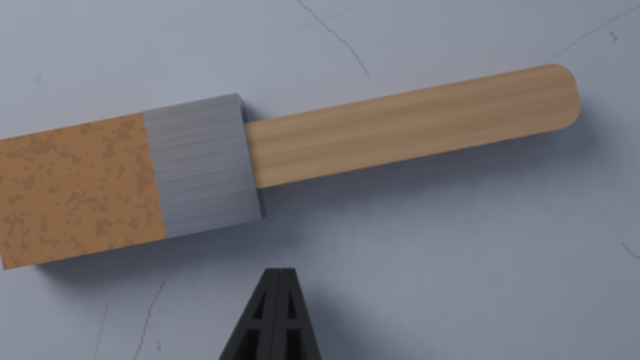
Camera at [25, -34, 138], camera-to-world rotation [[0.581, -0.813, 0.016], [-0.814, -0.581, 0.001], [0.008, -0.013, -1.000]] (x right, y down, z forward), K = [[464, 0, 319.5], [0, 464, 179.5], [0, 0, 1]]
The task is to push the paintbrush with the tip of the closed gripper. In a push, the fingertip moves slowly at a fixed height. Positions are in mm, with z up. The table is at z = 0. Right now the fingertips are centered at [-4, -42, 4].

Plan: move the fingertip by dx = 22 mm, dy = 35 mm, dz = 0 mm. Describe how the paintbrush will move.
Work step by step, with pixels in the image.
The push goes from [281, 285] to [227, 152].
In the image, it goes mostly up.
The center of mass is at [250, 158].
The push's line passes left of the center of mass.
Pushing up, left of the center of mass, turns it clockwise.
Answer: It slides, and turns clockwise by about 15° (seen from above).

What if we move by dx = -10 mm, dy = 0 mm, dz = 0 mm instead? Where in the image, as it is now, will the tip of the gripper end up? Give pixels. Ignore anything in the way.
[260, 314]

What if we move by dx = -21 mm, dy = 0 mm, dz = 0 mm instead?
[238, 344]

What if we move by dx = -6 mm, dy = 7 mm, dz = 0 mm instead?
[249, 288]
